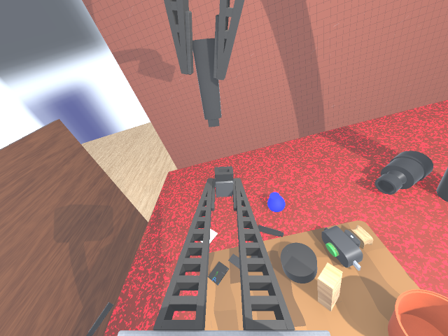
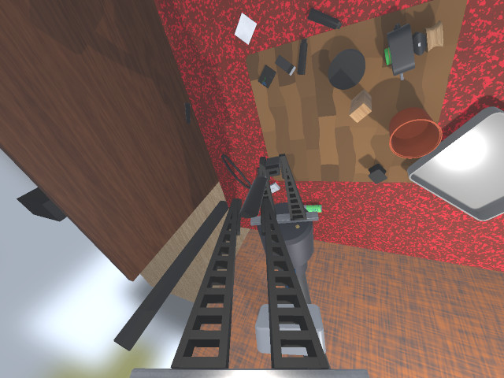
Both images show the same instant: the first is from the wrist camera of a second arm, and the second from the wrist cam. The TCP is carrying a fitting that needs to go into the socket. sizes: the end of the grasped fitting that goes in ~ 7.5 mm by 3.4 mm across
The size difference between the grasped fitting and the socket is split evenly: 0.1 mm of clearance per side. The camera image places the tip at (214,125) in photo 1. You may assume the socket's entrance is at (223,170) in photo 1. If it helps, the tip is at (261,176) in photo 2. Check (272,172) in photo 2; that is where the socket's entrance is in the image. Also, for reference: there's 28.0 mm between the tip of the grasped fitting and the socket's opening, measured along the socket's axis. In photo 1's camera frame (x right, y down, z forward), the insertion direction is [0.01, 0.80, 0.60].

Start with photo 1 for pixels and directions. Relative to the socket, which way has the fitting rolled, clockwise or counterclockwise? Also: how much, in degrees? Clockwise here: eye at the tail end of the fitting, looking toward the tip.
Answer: Unclear from this view: somewhere between 8° clockwise and 29° counterclockwise. A closer look or another angle would help.

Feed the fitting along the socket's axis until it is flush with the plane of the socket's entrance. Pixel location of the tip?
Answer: (215,158)

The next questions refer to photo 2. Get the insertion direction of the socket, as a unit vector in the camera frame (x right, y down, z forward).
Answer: [0.10, -0.61, 0.79]

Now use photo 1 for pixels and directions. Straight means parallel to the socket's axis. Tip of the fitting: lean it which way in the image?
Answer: Left

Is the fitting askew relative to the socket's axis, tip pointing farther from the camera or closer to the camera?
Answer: Closer

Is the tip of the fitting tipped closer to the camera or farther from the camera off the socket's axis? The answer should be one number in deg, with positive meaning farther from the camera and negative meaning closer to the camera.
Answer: -6

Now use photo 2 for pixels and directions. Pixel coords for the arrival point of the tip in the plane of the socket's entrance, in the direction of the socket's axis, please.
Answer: (263,160)

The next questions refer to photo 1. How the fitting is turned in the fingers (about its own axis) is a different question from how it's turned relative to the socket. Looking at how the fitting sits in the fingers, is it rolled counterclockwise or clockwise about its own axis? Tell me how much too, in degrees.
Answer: Can't tell exactly from this view: somewhere between 13° clockwise and 23° counterclockwise. A closer look or another angle would help.

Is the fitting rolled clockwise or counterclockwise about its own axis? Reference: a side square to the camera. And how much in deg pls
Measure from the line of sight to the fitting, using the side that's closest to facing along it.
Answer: Unclear from this view: probably between 13° clockwise and 24° counterclockwise. I'd look again from closer, or from another side.

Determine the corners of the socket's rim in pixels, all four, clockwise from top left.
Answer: (218,169), (228,168), (229,171), (218,172)

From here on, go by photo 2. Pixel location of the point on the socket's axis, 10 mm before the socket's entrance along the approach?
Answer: (272,178)

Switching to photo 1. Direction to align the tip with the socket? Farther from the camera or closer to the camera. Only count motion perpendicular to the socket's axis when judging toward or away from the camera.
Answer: Closer

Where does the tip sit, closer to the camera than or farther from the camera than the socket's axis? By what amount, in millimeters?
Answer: 15.0 mm farther

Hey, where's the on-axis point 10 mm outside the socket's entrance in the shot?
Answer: (223,159)

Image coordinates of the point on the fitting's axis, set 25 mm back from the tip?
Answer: (209,87)

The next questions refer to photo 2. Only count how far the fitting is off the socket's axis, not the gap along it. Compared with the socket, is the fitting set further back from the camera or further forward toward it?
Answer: Further forward

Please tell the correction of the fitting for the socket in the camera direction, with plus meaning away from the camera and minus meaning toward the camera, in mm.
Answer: +12.8 mm
